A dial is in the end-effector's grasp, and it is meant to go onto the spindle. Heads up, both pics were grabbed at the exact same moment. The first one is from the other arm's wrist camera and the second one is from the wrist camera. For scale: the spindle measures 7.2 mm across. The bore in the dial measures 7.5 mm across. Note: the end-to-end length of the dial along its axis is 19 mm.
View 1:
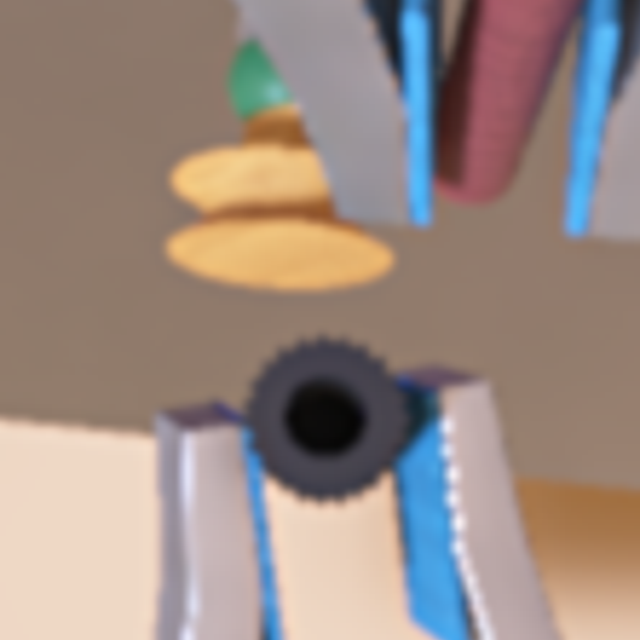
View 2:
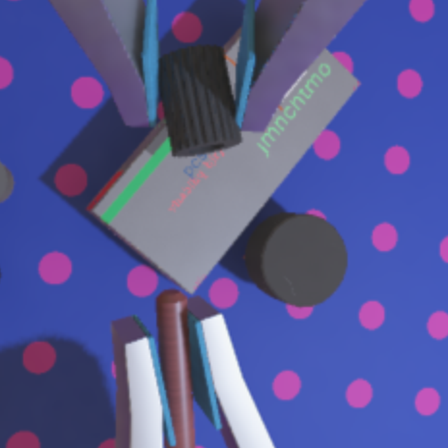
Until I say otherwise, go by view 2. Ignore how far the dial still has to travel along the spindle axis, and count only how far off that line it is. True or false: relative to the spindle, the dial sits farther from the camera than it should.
False
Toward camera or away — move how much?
6 mm away from the camera.
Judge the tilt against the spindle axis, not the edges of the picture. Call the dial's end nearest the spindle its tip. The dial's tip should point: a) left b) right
a
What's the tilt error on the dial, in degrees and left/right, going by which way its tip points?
8° right
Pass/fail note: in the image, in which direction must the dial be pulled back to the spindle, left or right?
Left
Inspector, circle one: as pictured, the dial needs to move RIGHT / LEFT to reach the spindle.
Left
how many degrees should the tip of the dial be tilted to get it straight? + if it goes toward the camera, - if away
-13°
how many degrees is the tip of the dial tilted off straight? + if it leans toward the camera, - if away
+13°
